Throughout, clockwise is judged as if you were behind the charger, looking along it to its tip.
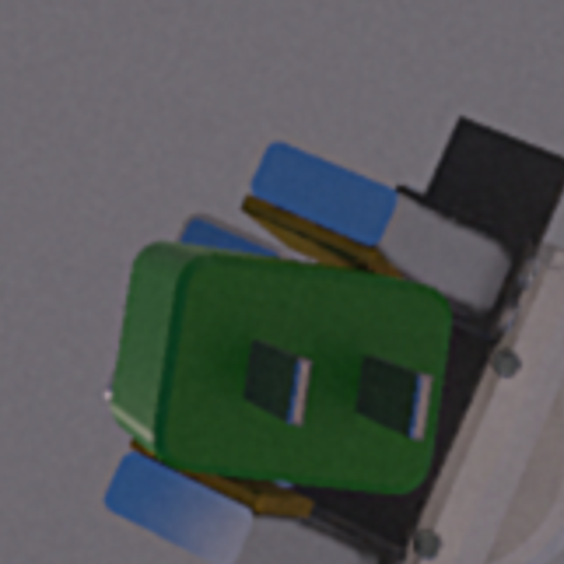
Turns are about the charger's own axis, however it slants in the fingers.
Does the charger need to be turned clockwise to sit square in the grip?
No

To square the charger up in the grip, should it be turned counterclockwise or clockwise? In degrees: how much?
Counterclockwise, 17 deg

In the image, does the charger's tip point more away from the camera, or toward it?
Toward
